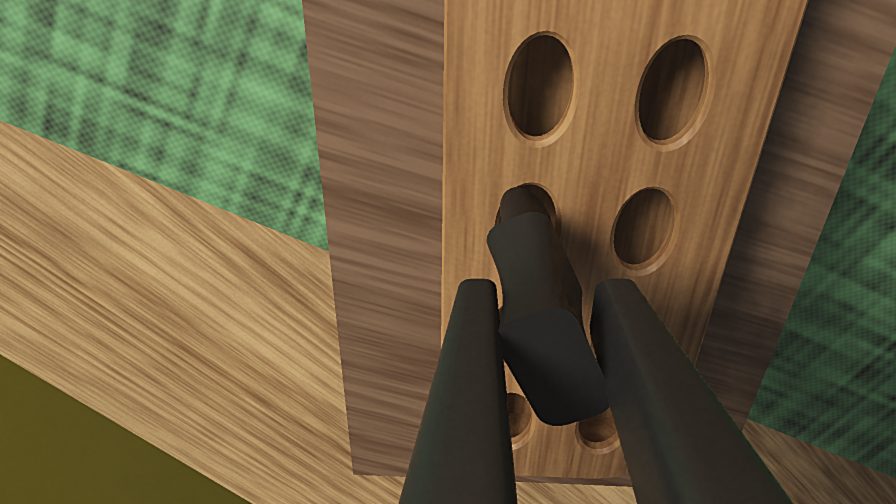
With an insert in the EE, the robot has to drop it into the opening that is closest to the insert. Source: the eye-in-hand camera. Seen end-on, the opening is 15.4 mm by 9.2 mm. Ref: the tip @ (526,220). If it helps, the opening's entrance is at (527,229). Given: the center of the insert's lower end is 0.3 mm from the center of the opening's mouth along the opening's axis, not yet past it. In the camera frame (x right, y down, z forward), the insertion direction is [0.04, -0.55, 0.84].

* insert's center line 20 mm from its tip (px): (541,298)
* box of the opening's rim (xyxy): [498, 187, 556, 268]
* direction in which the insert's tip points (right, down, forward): [0.00, -0.54, 0.84]
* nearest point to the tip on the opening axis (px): (527,230)
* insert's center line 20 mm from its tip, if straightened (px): (535,299)
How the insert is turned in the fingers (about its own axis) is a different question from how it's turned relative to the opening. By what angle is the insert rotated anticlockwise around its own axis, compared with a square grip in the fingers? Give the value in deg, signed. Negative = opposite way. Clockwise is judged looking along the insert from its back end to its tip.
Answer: 25
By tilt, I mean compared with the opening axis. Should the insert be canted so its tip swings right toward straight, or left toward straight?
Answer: Right
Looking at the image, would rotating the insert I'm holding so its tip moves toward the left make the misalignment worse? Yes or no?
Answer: Yes
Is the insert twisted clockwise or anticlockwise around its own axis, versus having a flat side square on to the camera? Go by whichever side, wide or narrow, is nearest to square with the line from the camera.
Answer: anticlockwise
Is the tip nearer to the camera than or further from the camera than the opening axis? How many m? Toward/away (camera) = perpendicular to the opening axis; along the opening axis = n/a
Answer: 0.002 m nearer
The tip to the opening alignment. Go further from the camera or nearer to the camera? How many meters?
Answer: 0.002 m further
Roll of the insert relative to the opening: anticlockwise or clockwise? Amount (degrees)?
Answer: 26° anticlockwise
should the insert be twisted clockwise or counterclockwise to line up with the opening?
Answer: clockwise
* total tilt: 2°
